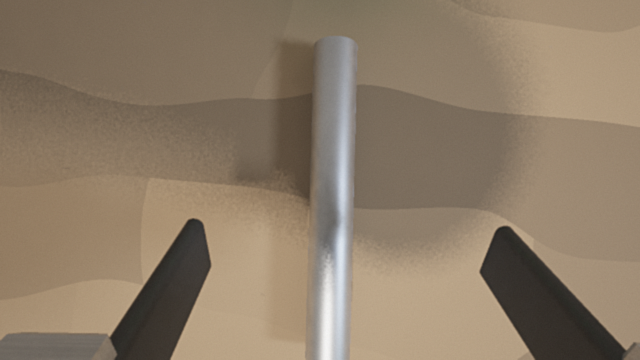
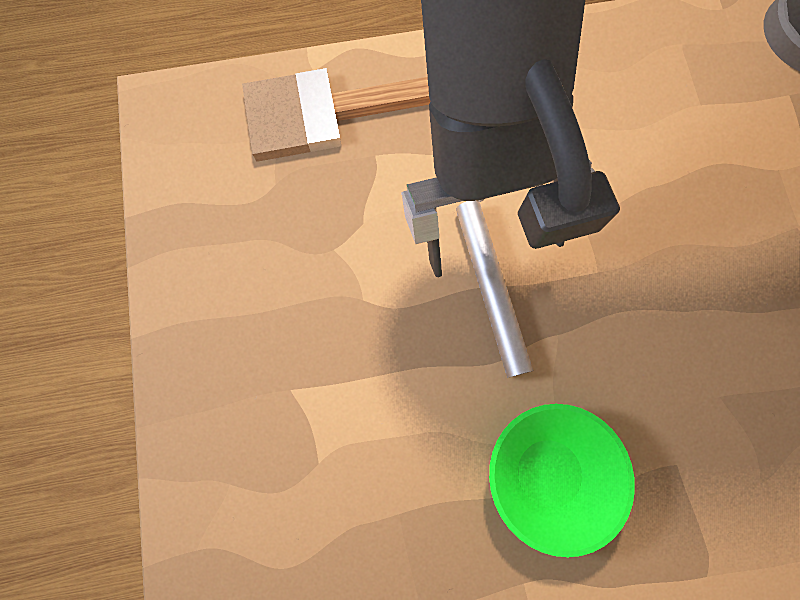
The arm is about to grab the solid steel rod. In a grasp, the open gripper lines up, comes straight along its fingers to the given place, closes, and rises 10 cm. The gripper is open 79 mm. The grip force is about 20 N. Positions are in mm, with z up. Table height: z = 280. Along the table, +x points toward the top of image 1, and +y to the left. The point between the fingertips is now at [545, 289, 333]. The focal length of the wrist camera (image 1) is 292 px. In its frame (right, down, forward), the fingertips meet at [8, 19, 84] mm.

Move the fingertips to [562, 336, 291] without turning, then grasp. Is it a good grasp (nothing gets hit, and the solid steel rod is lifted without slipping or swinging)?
No

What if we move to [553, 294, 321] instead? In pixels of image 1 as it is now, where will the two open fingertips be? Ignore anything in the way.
[208, 211] and [449, 217]

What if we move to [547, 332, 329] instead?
[69, 233] and [334, 239]

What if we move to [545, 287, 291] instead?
[249, 224] and [432, 229]

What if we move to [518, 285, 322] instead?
[232, 321] and [476, 325]

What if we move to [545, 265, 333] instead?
[294, 242] and [567, 248]

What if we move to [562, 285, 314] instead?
[242, 185] and [464, 190]

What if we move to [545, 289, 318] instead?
[225, 234] and [458, 240]
